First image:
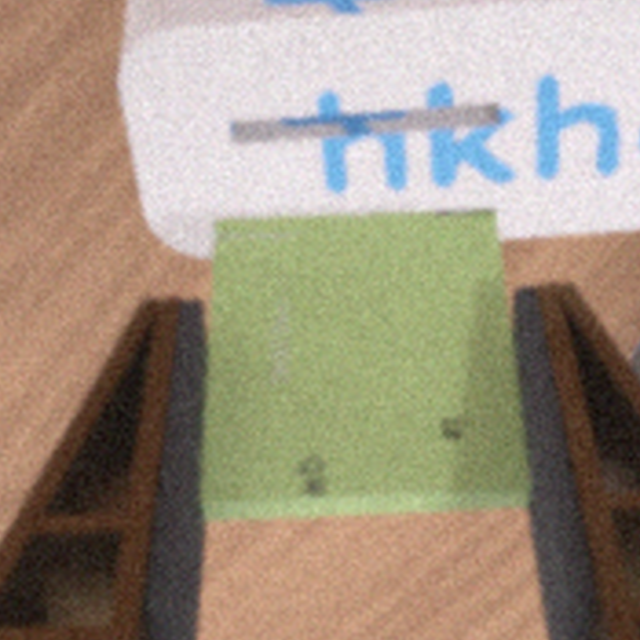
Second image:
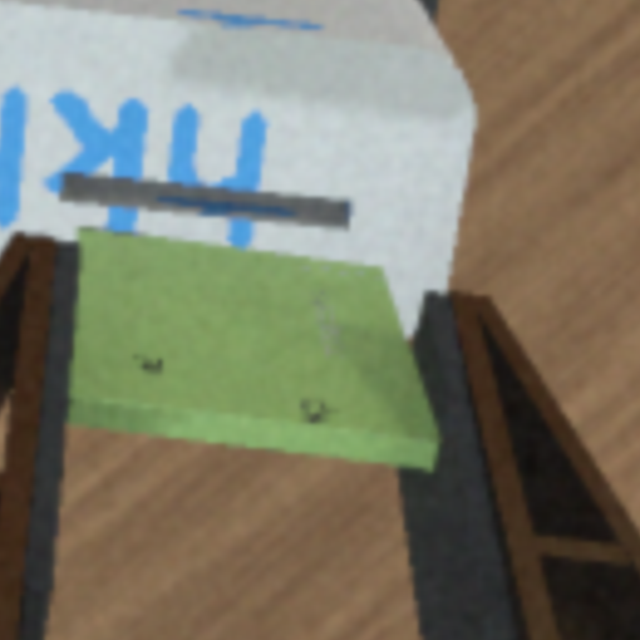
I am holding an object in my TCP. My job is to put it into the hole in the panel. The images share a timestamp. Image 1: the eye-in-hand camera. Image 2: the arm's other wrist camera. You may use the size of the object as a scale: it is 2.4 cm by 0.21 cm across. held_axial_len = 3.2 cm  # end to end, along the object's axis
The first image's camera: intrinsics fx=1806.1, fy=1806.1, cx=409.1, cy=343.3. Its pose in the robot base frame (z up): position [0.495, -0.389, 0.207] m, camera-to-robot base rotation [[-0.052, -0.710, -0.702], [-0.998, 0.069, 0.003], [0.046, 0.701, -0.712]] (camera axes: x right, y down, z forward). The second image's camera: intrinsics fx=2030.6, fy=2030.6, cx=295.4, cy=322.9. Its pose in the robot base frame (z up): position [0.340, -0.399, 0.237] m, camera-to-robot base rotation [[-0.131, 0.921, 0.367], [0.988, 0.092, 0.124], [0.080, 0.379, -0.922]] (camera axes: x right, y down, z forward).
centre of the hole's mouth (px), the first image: [365, 123]
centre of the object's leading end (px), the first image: [355, 221]
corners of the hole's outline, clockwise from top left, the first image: [229, 121], [499, 102], [500, 126], [232, 144]
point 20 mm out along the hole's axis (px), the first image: [372, 271]
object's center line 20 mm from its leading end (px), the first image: [362, 389]
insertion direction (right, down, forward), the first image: [-0.05, -0.70, 0.71]
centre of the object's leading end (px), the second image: [229, 258]
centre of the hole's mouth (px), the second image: [207, 201]
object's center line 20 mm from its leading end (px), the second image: [243, 359]
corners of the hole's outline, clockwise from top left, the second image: [61, 171], [353, 200], [348, 230], [59, 201]
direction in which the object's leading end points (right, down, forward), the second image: [-0.08, -0.38, 0.92]
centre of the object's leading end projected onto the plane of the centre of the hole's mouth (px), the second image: [221, 202]
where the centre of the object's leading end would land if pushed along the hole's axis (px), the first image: [352, 125]
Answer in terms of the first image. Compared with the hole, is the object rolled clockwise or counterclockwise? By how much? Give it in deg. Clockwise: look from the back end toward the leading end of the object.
2 degrees clockwise
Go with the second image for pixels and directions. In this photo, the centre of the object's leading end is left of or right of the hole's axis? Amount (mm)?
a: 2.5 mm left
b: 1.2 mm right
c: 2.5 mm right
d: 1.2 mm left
b
